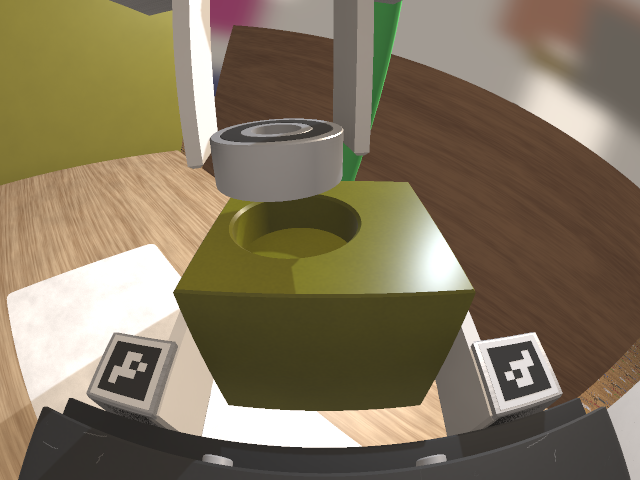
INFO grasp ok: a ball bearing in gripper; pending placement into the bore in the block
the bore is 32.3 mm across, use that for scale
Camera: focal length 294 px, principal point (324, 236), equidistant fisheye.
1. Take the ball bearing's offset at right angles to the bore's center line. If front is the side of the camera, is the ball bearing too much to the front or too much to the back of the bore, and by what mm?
Too much to the back, 4 mm.

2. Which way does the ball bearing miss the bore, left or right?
left

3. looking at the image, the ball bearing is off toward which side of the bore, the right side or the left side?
the left side
